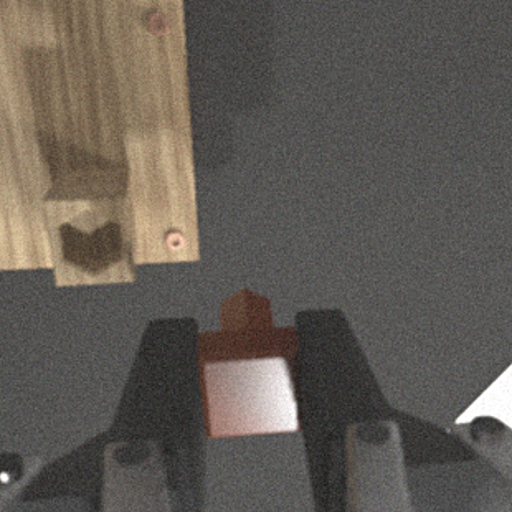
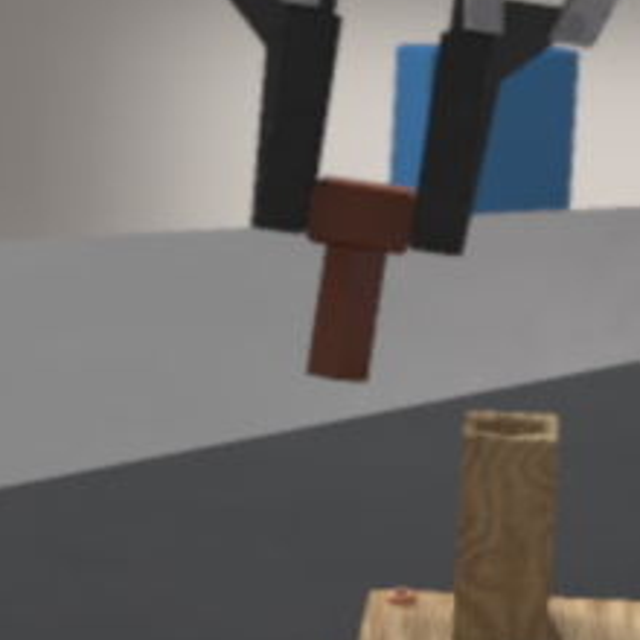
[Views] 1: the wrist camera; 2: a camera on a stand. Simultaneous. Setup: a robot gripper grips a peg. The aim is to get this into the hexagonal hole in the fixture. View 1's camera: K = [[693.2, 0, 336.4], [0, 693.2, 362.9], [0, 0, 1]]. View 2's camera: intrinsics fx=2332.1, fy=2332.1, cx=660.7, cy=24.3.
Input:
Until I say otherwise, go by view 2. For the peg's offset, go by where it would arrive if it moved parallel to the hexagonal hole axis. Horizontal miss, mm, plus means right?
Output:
-29.2 mm
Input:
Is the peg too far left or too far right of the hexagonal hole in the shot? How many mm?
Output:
Left, 29.2 mm
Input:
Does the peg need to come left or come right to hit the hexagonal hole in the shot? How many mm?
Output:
Right, 29.2 mm
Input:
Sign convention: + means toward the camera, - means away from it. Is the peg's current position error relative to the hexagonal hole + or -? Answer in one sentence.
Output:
The error is -.
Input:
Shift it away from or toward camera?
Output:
Toward
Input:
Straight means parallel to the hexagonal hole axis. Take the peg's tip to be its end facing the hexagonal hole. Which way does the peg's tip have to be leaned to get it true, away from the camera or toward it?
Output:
Away
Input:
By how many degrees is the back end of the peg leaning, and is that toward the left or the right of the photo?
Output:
5°, toward the right.
